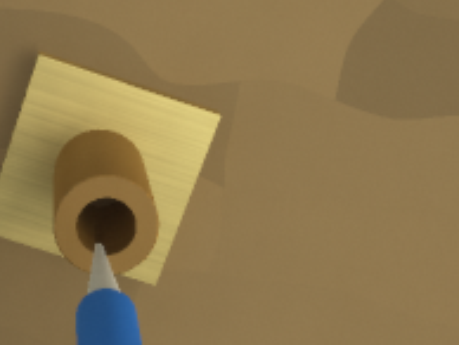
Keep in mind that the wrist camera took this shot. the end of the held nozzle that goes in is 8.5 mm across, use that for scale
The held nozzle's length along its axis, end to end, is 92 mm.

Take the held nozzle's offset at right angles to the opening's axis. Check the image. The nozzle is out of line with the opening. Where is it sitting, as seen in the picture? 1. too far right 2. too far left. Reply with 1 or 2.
2

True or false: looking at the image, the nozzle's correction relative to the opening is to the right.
True
